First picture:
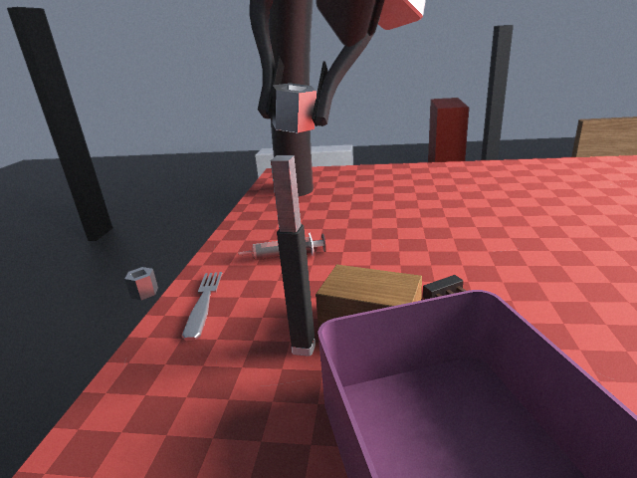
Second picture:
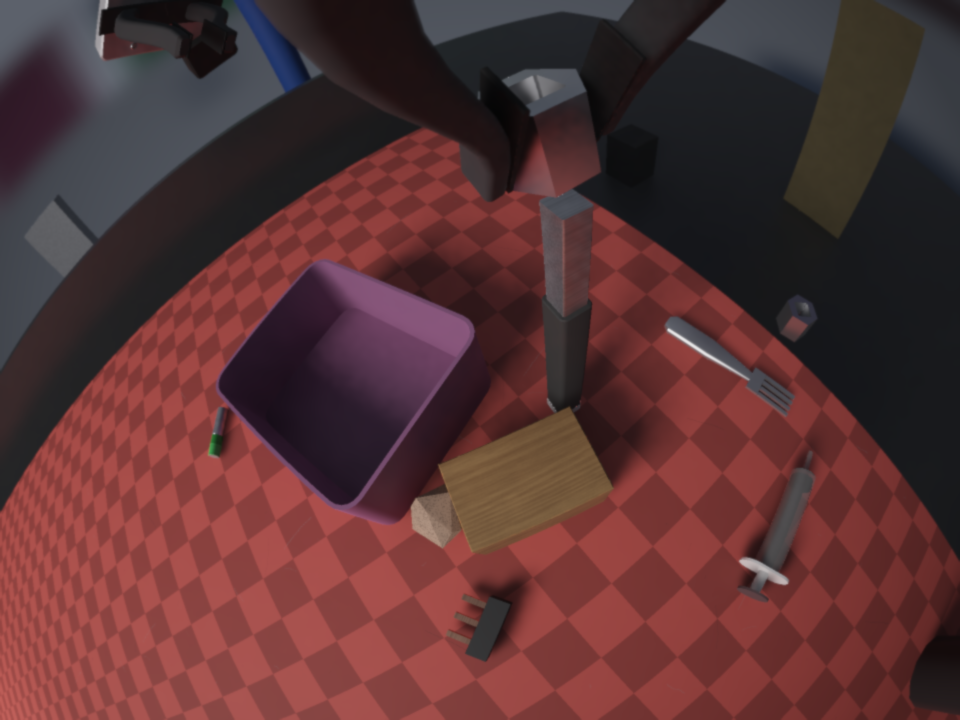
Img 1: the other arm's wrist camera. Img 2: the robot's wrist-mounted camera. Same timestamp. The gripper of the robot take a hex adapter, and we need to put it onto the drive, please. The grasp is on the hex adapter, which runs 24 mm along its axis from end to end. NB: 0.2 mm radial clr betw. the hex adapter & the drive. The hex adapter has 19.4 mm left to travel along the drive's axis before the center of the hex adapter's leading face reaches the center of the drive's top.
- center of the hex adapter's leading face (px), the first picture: (292, 126)
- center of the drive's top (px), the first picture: (282, 158)
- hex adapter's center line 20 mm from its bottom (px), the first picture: (294, 93)
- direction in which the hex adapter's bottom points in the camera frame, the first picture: [-0.07, 0.86, 0.51]
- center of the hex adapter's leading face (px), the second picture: (550, 165)
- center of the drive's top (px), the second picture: (566, 202)
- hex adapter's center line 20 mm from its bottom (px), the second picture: (532, 102)
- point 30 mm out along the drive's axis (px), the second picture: (562, 117)
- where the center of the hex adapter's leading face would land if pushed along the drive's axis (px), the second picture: (554, 219)
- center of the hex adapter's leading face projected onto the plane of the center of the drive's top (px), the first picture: (295, 156)

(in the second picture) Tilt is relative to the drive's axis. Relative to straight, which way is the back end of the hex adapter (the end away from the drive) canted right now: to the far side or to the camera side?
Camera side

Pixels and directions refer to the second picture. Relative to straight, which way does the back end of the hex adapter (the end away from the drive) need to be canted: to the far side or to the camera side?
Far side

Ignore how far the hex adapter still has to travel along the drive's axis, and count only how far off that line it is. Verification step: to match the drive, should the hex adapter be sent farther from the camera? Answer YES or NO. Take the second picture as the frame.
YES

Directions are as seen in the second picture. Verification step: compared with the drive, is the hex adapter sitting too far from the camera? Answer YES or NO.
NO

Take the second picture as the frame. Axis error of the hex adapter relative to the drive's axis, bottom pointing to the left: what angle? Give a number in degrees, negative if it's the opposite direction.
-9

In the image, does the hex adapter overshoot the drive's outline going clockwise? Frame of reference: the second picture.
Yes.

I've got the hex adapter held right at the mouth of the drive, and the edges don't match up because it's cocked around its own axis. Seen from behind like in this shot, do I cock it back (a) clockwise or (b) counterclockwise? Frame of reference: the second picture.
b

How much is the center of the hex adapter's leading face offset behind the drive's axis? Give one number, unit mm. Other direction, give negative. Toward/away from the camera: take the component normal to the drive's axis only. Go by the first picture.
1.4

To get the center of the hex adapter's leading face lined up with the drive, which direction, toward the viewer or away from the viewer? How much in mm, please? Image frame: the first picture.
toward, 1.4 mm
